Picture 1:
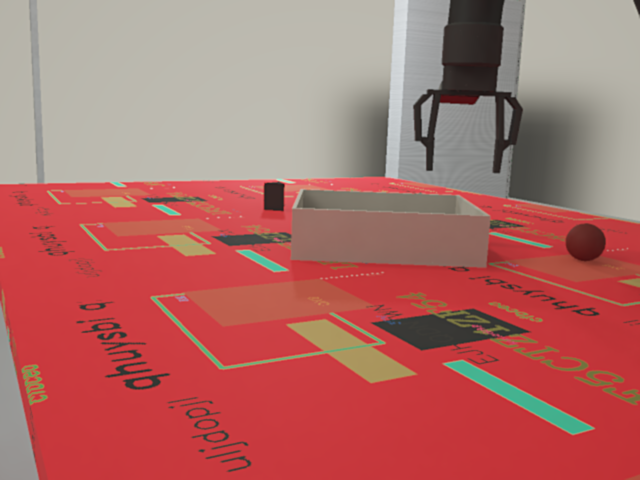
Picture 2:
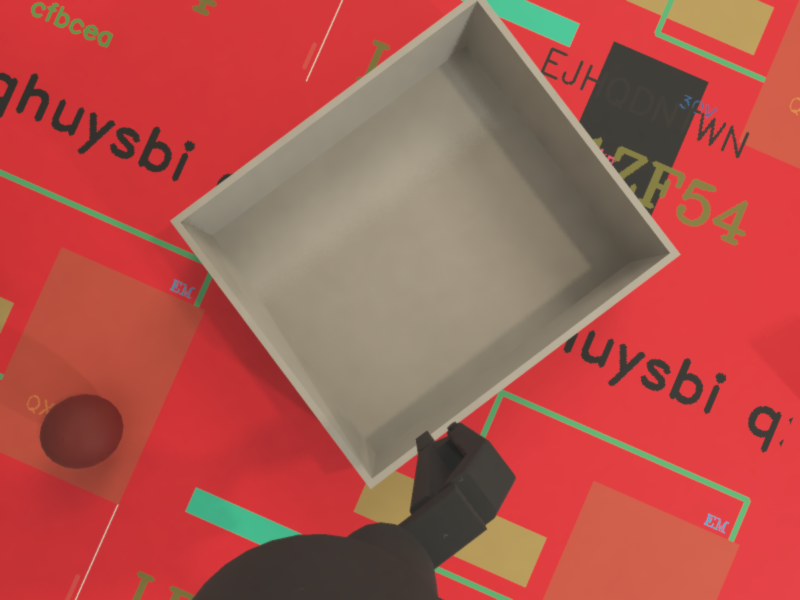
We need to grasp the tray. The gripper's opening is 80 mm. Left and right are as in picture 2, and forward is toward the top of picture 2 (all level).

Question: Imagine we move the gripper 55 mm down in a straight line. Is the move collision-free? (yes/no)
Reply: no
